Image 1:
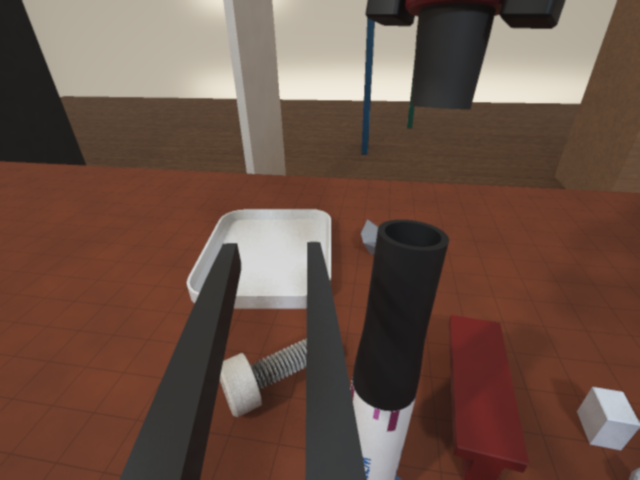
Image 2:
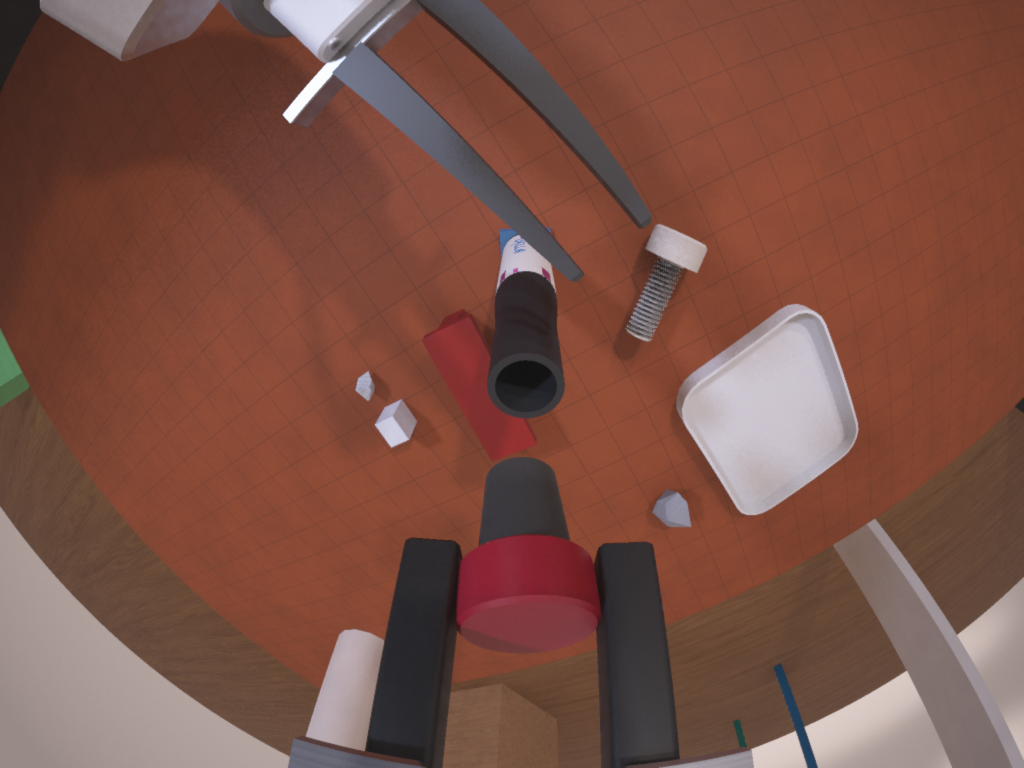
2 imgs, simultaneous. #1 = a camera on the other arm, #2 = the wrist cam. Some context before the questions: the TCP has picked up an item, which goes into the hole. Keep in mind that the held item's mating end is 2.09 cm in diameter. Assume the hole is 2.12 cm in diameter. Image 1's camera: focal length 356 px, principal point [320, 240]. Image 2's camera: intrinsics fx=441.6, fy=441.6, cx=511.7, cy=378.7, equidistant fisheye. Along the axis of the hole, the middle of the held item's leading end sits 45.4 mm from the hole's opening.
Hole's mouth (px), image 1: [412, 233]
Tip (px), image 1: [440, 107]
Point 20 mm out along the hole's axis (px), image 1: [422, 182]
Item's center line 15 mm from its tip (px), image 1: [449, 54]
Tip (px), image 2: [520, 481]
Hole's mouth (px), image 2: [526, 387]
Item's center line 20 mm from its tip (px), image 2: [524, 545]
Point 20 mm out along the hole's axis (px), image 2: [525, 423]
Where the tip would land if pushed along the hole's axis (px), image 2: [522, 386]
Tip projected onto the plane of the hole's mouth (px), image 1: [415, 234]
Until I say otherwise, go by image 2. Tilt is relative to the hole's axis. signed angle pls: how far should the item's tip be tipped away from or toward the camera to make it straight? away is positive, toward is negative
+3°
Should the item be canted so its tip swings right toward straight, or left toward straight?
Right
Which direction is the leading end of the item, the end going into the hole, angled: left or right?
left
